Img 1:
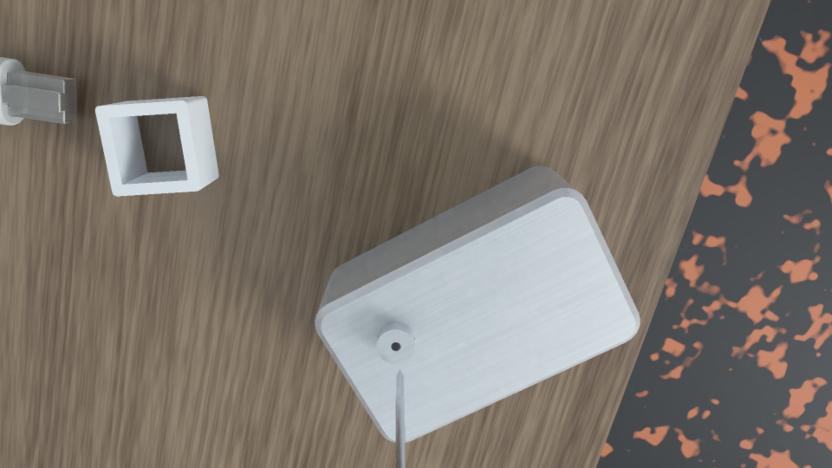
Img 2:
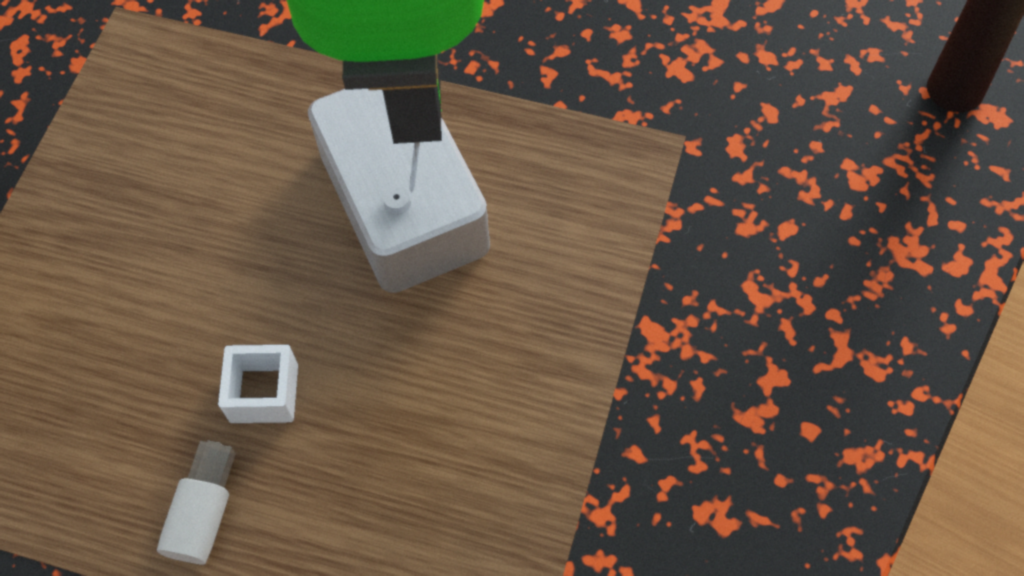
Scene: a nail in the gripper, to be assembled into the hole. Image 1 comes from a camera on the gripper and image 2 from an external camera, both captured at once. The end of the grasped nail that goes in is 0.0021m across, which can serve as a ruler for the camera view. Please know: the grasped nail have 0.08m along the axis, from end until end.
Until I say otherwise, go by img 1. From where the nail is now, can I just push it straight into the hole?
No. Tilt the nail's back end 9 degrees closer to the camera, pivoting on its tip. Move the nail 0.0014 m left and 0.0055 m closer to the camera. Then slide it straight in.

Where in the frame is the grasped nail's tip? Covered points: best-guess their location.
(400,369)

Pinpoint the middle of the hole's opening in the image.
(395,347)

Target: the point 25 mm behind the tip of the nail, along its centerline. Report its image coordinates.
(400,443)

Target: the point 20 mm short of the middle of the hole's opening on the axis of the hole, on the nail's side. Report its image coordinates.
(393,389)

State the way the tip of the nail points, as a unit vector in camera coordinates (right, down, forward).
[-0.02, -0.43, 0.90]

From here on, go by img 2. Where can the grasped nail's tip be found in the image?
(411,192)

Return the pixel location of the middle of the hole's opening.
(396,196)

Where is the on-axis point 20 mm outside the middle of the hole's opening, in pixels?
(389,167)

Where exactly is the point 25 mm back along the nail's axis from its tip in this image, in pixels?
(415,154)

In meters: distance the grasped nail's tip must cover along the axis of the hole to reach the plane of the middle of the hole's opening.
0.0013 m

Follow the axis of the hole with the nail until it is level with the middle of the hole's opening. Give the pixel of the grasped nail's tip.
(411,194)

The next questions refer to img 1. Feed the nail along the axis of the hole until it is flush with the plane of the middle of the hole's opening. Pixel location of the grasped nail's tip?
(400,366)
